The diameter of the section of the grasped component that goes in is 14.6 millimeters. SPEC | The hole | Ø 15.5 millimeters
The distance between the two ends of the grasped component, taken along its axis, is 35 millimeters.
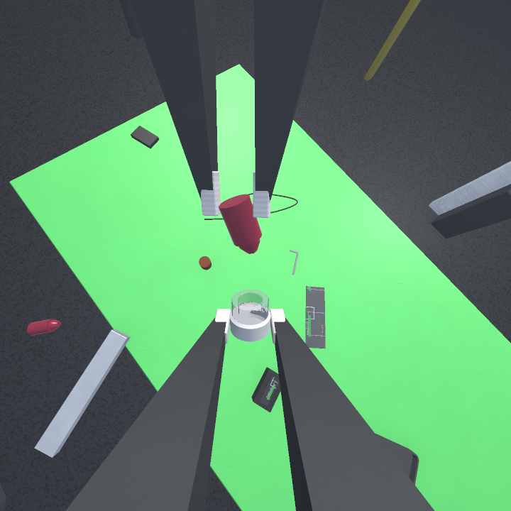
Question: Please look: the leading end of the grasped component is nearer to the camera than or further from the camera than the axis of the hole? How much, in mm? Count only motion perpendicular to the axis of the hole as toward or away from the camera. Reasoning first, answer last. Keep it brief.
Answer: Leading end at (252, 250), hole at (250, 298)
Gap along the axis ≈ 26.6 mm
Pushed straight in, it lands at (252, 285)
Its miss has a component of 13.6 px further from the camera
Scale that way ≈ 0.79 px/mm
Offset = 13.6 / 0.79 = 17.2 mm
Final answer: 17.2 mm further

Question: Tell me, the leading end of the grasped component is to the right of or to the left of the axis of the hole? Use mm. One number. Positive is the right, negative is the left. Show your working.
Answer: Leading end at (252, 250), hole at (250, 298)
Gap along the axis ≈ 26.6 mm
Pushed straight in, it lands at (252, 285)
Its miss has a component of 1.7 px to the right
Scale that way ≈ 1.47 px/mm
Offset = 1.7 / 1.47 = 1.2 mm
Final answer: 1.2

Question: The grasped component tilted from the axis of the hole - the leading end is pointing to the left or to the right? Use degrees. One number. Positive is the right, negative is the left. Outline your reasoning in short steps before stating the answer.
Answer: Leading end at (252, 250)
30 mm back along its center line: (236, 209)
If it were straight, that would be at (252, 204)
The difference has a component of 15.5 px to the left
At about 1.65 px/mm, that's 15.5 / 1.65 = 9.4 mm
Its back end leans asin(9.4 / 30) = 18° that way, so its leading end points to the right
Final answer: 18

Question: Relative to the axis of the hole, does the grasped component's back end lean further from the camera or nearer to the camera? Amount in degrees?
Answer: 9° nearer

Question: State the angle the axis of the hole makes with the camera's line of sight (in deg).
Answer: 56

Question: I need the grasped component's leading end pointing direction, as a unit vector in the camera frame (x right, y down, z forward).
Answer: [0.31, 0.81, 0.50]
